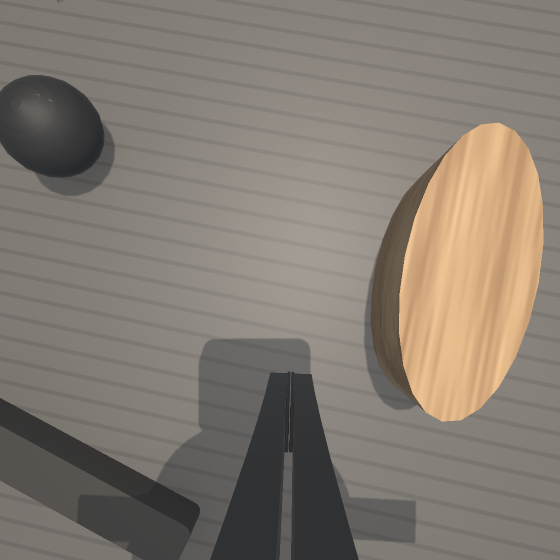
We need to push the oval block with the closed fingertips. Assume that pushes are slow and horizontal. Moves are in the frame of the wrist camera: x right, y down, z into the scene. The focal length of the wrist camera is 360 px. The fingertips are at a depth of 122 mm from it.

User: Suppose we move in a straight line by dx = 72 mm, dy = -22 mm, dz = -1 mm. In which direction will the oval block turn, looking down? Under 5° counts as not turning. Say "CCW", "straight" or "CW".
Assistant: CCW
